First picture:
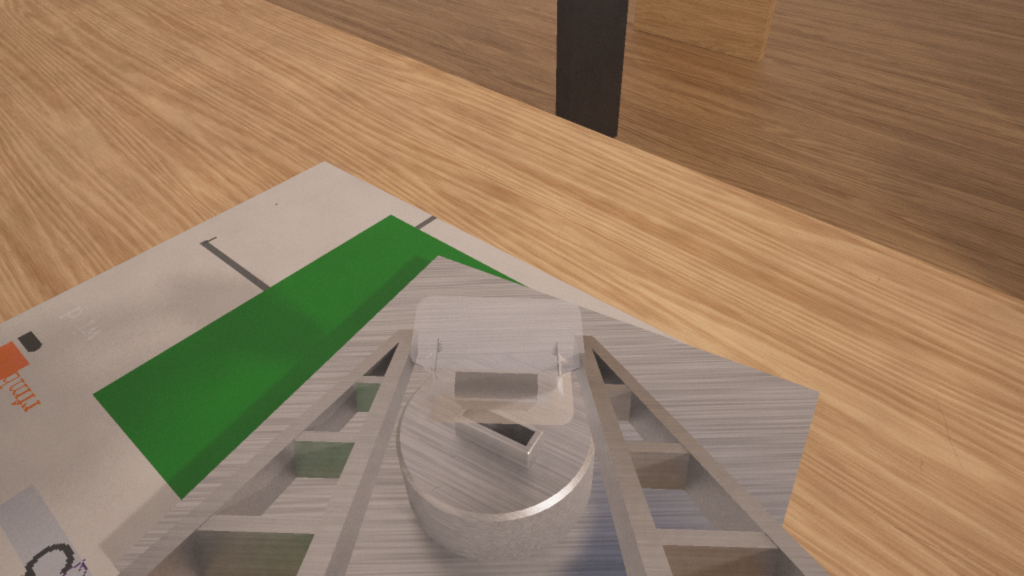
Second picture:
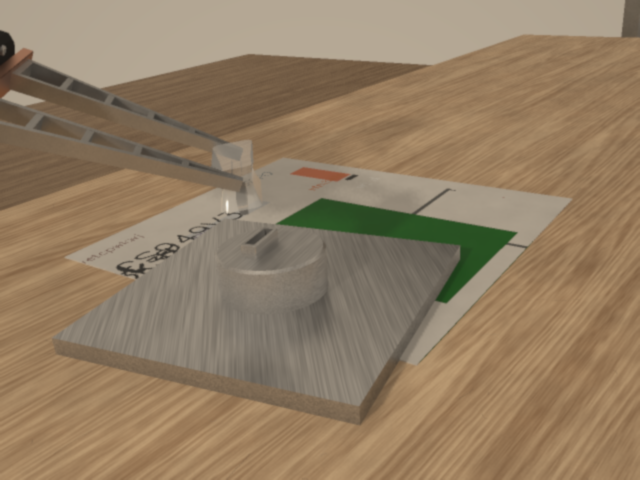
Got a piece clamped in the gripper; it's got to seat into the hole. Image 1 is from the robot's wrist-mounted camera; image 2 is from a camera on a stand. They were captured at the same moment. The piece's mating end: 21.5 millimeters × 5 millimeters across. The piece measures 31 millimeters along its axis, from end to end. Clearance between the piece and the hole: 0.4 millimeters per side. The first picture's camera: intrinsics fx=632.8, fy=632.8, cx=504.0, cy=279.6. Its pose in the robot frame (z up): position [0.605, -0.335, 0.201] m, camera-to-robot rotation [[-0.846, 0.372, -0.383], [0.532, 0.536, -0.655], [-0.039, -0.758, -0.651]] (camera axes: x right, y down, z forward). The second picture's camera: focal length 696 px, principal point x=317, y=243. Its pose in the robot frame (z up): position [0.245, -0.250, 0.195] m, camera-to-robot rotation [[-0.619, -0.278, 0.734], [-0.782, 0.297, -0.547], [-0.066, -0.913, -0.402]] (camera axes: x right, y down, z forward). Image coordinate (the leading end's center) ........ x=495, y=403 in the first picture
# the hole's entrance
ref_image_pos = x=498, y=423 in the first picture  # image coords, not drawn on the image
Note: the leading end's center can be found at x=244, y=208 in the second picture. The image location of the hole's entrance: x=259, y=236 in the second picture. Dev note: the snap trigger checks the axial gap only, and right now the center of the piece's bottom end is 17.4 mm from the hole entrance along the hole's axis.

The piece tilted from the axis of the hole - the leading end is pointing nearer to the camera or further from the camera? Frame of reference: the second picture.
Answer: further

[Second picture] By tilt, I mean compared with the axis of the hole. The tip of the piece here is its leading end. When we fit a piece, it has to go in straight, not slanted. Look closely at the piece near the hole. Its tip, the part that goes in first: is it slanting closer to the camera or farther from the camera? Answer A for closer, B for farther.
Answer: B

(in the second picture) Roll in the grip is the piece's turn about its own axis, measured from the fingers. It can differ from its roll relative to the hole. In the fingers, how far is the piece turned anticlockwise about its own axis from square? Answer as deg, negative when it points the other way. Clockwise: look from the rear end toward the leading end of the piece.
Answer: 0

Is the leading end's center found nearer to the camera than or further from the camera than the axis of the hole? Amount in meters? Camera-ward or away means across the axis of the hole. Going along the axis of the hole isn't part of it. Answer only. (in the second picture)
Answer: 0.000 m

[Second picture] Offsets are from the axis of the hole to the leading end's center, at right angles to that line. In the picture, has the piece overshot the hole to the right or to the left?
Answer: It has overshot to the left.

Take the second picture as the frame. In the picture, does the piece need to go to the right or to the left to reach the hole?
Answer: It needs to go to the right.

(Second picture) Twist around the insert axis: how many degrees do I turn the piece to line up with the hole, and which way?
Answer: 30°, clockwise

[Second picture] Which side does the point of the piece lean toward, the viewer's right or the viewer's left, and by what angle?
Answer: The viewer's right, 6°

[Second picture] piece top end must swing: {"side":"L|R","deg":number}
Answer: {"side":"R","deg":6}
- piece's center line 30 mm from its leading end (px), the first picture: x=498, y=335
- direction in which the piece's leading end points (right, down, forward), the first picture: [-0.03, 0.69, 0.73]
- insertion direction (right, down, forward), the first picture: [0.04, 0.76, 0.65]
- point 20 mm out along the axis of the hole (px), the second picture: x=255, y=202
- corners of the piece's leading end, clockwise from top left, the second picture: x=240, y=202, x=248, y=201, x=248, y=214, x=241, y=215
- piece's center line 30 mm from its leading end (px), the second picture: x=232, y=157
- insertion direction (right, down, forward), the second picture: [0.07, 0.91, 0.40]
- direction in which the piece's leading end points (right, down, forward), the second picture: [0.16, 0.87, 0.47]
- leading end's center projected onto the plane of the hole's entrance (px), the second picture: x=248, y=237
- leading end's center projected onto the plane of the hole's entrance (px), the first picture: x=498, y=441

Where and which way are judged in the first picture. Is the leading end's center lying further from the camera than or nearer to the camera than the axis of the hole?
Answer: nearer

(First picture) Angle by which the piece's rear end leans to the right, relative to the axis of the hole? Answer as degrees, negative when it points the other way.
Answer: 4
